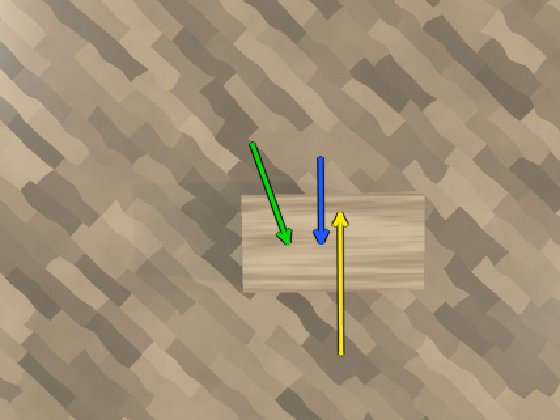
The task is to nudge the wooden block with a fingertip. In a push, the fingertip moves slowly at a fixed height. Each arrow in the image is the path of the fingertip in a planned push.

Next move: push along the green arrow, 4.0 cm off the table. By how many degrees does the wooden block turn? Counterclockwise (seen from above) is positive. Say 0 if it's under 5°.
24
